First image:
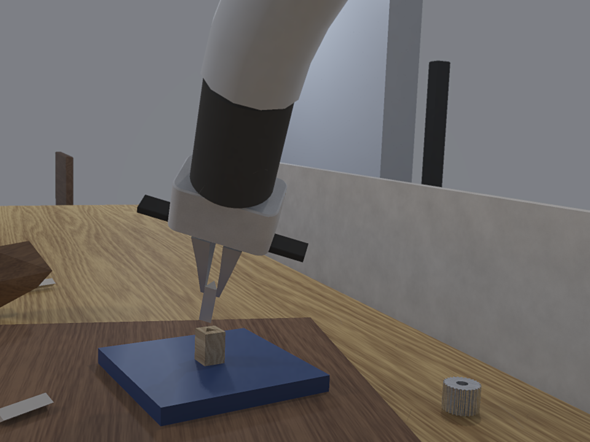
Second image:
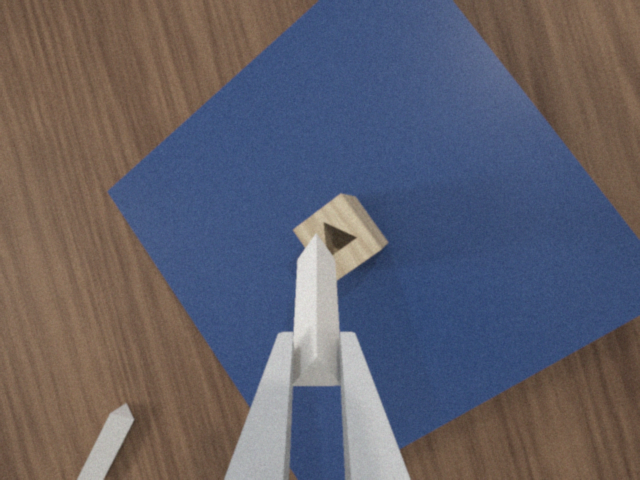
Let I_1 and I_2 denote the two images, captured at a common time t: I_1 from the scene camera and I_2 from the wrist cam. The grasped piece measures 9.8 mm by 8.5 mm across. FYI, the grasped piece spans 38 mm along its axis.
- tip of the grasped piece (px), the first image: [205, 318]
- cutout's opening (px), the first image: [210, 329]
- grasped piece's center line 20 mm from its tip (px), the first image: [209, 301]
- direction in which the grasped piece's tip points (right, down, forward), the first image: [-0.20, 0.73, 0.65]
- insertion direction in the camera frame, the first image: [-0.04, 0.99, 0.13]
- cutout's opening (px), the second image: [335, 239]
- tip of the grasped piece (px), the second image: [316, 250]
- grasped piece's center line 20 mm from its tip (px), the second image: [316, 306]
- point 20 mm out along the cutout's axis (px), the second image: [318, 245]
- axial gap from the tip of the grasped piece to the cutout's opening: 9.6 mm
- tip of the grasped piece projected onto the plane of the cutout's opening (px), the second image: [324, 247]
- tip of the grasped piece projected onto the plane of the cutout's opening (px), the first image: [205, 330]

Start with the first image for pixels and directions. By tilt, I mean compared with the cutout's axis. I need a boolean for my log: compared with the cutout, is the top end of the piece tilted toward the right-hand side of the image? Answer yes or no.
yes

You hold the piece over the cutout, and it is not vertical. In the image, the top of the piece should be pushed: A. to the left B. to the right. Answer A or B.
A

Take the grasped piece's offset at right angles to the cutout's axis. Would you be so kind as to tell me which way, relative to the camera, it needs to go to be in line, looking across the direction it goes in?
Away from the camera

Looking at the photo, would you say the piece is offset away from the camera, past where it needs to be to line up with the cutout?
No

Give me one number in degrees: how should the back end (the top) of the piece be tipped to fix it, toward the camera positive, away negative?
-34.4°

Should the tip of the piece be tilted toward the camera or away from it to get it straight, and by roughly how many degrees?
Toward the camera, 34.4°

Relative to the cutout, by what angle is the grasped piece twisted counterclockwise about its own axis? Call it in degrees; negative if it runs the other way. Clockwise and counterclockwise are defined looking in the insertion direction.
-40.1

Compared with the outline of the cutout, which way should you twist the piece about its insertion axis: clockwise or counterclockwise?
Twist it counterclockwise.

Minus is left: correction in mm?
3.6 mm

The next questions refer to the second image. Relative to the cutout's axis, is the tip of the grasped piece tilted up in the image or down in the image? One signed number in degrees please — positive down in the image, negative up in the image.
-32.2

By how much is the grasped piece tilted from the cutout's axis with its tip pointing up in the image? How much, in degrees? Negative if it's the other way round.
32.2
